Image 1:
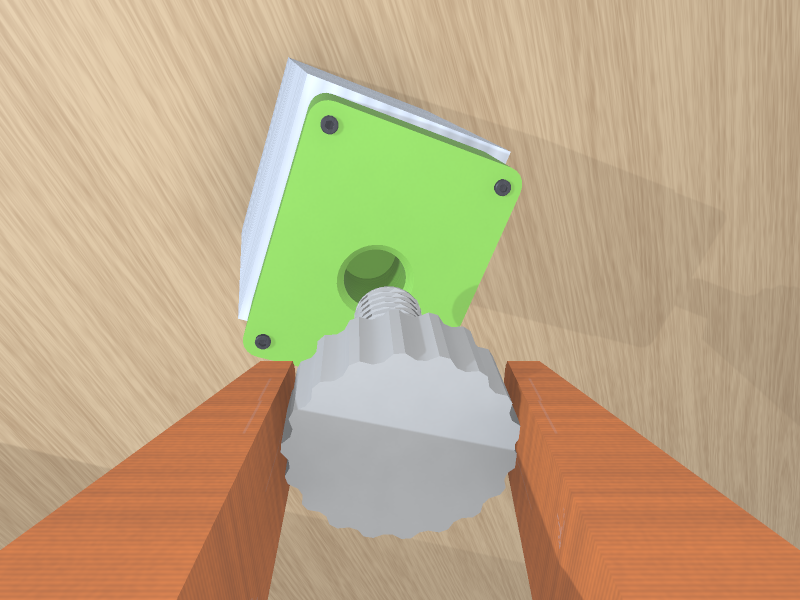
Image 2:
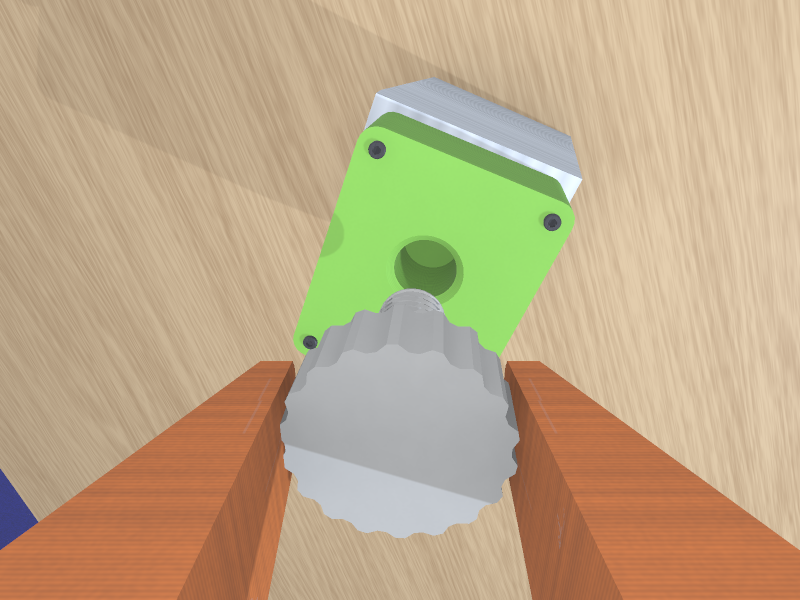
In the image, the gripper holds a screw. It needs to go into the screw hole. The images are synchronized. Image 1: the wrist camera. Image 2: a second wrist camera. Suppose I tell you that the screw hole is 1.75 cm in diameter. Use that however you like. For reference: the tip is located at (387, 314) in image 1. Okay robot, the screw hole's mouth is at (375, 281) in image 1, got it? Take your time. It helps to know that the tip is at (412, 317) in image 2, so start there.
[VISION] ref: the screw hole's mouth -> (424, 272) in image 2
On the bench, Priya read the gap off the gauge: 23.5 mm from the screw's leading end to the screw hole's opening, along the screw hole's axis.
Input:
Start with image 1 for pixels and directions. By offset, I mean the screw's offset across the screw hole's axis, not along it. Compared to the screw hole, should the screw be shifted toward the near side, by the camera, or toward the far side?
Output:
Toward the far side, 1 mm.

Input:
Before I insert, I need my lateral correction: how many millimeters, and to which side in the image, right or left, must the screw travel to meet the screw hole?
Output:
1 mm, left

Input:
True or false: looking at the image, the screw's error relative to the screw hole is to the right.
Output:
True

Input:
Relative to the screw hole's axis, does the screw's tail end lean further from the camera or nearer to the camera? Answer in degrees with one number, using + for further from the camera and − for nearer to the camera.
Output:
1.2

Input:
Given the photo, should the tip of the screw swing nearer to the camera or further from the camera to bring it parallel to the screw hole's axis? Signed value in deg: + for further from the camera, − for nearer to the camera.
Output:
1.2

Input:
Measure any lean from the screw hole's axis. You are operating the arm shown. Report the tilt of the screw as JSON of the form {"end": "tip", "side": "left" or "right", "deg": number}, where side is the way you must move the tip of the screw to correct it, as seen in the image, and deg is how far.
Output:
{"end": "tip", "side": "left", "deg": 4.3}

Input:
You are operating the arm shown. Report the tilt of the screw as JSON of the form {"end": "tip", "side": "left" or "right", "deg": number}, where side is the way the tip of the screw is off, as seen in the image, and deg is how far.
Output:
{"end": "tip", "side": "right", "deg": 4.3}
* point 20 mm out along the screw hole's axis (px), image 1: (384, 313)
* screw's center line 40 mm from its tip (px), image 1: (400, 426)
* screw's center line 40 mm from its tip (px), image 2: (399, 422)
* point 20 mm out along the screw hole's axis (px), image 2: (415, 305)
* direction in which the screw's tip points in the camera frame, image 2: [0.07, -0.42, 0.90]
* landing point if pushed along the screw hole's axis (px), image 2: (422, 276)
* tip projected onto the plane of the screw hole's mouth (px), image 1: (377, 277)

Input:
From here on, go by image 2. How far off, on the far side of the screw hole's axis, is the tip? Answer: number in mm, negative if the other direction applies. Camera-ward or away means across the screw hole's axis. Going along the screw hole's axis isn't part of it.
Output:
1

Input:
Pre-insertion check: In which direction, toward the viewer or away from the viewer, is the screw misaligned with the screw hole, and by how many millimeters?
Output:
Away from the viewer, 1 mm
